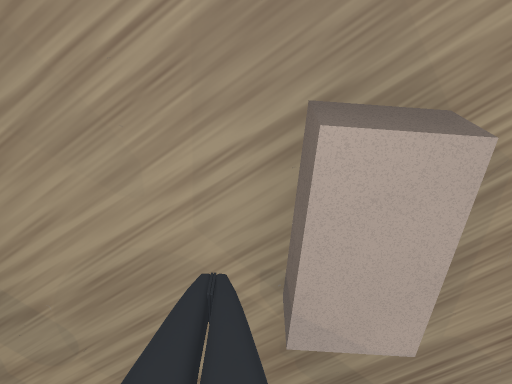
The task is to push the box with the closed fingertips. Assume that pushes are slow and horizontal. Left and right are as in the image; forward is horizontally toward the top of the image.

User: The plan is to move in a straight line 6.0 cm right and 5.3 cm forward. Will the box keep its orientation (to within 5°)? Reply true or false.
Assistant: false

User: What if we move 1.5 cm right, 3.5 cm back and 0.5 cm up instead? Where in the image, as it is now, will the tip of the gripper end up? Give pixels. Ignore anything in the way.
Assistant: (246, 349)
